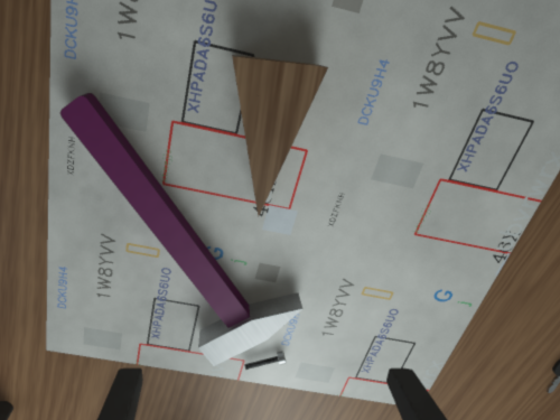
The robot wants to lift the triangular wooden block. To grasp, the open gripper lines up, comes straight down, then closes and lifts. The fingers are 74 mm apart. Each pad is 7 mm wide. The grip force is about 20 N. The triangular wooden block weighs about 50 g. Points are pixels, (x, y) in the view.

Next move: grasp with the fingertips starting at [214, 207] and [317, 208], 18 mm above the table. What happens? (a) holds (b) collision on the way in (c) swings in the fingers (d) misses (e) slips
a
